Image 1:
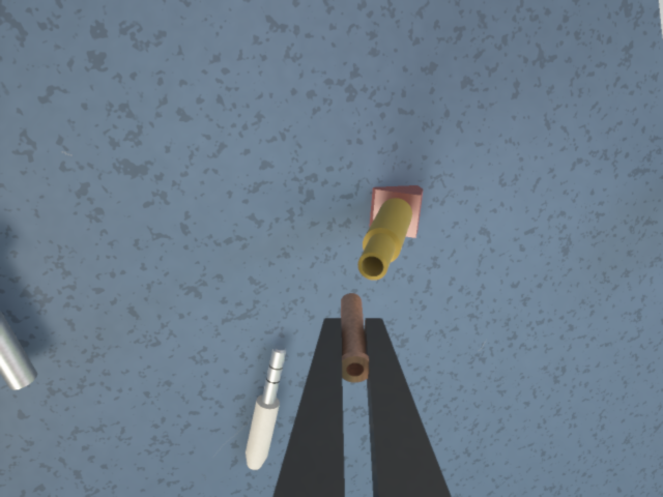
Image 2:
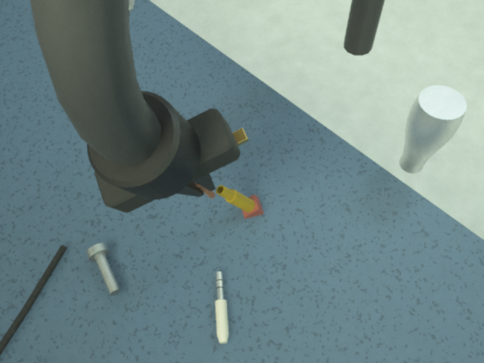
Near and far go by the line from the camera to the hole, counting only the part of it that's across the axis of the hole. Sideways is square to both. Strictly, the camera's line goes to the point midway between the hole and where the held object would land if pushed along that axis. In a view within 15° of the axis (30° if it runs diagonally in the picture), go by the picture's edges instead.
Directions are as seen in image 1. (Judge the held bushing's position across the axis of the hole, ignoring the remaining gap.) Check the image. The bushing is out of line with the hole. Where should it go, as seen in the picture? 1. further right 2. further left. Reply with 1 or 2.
1

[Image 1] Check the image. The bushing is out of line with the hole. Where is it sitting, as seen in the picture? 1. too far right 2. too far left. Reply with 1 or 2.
2

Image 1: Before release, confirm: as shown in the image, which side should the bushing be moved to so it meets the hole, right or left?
Right

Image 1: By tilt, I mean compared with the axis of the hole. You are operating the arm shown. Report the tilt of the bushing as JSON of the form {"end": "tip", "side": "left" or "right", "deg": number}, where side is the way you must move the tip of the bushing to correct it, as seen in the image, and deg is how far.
{"end": "tip", "side": "right", "deg": 15}

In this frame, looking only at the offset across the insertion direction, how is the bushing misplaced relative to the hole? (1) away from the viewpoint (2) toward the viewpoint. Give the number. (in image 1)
1

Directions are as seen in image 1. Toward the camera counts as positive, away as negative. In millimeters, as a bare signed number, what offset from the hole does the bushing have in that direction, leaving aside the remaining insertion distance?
-9.1
